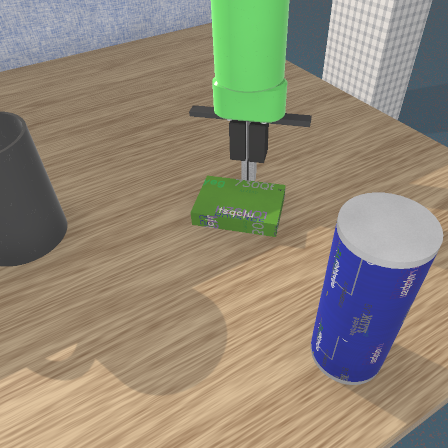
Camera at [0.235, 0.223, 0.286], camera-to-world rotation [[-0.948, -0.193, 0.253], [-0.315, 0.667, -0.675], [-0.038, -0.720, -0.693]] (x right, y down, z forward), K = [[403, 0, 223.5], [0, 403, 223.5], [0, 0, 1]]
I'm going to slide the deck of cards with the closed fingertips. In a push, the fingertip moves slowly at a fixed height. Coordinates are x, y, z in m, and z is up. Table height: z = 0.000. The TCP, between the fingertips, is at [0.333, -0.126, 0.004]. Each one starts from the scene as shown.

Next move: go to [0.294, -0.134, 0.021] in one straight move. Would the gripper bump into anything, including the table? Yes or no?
No

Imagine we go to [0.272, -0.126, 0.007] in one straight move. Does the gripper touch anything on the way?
No

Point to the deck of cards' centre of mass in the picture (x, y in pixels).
[239, 204]

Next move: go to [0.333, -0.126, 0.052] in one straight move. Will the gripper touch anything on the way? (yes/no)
no

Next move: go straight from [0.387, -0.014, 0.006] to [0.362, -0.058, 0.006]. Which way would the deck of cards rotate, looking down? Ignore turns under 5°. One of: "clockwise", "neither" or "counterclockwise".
clockwise

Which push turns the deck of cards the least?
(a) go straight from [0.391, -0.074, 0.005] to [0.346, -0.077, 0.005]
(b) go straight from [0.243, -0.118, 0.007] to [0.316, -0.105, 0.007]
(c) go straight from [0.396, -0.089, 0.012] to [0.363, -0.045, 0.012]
(a)
